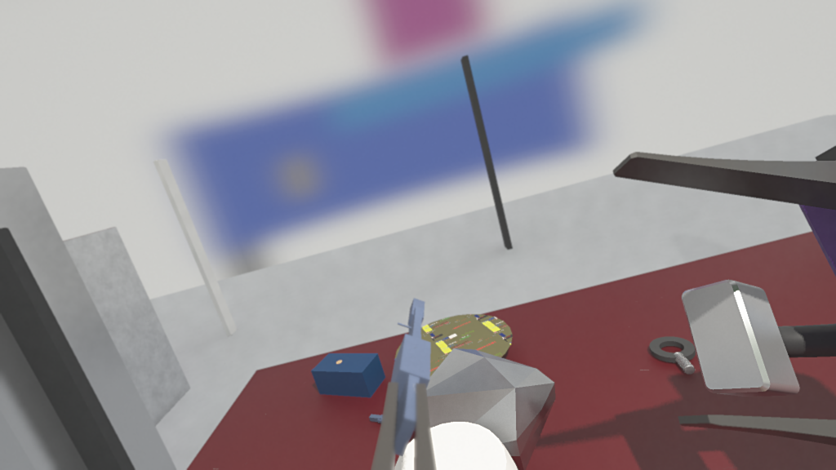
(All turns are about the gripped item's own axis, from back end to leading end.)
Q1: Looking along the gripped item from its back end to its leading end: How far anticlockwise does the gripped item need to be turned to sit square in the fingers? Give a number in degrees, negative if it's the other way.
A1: 17

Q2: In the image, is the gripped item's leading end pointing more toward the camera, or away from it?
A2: Away

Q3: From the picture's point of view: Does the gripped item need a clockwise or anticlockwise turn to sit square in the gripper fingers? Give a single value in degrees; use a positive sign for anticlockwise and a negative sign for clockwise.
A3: 17

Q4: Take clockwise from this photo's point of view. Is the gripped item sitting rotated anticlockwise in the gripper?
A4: No

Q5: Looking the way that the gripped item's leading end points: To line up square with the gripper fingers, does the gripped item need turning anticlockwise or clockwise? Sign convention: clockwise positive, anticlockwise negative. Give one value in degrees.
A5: -17
